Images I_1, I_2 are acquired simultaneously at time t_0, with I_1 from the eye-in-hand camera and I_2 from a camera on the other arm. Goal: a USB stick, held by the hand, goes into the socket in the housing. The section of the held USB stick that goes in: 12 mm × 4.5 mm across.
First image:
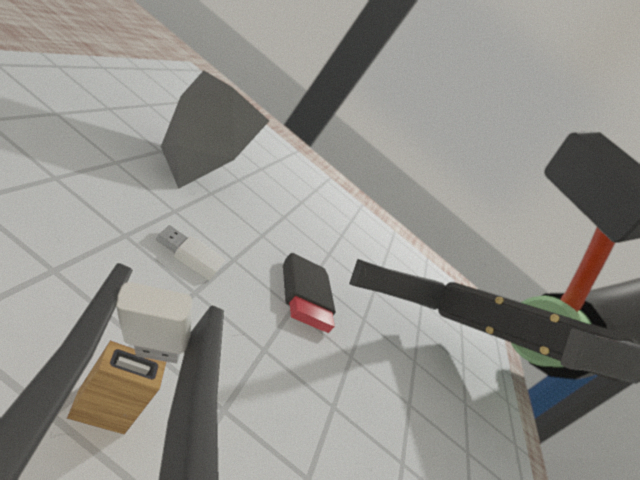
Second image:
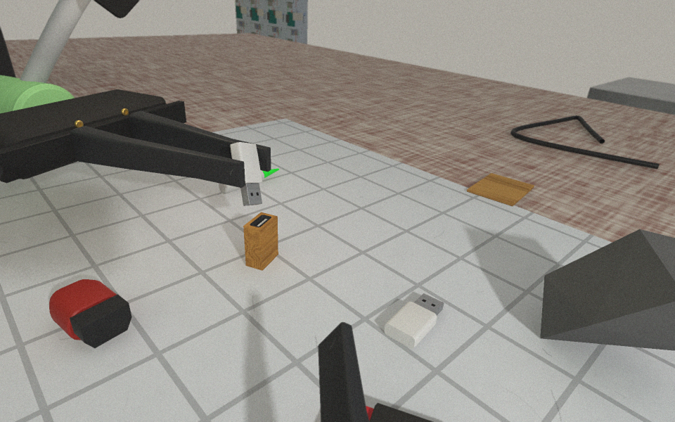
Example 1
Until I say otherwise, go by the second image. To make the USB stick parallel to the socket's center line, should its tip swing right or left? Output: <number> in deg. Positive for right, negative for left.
-6.5
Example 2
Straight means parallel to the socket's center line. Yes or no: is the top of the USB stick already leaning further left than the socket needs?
yes
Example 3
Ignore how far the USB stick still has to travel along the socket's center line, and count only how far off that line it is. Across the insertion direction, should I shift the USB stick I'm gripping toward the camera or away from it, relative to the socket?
I should shift it away from the camera.
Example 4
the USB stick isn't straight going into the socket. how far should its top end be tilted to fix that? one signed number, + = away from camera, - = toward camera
-29.4°
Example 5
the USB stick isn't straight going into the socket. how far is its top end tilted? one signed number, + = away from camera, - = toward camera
+29.4°
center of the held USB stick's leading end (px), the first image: [158, 352]
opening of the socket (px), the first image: [134, 364]
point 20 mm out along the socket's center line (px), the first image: [163, 323]
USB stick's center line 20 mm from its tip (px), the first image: [156, 325]
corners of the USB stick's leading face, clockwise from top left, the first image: [140, 341], [181, 349], [177, 364], [135, 356]
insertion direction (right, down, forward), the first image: [-0.58, 0.70, 0.42]
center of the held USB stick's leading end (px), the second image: [253, 204]
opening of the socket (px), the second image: [260, 220]
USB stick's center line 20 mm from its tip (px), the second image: [247, 169]
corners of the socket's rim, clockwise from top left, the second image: [251, 224], [262, 215], [269, 217], [258, 226]
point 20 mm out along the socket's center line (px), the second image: [259, 189]
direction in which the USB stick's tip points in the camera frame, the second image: [0.16, 0.99, 0.00]
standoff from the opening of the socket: 11.1 mm
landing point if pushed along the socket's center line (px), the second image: [253, 222]
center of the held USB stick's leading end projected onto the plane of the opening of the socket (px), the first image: [143, 374]
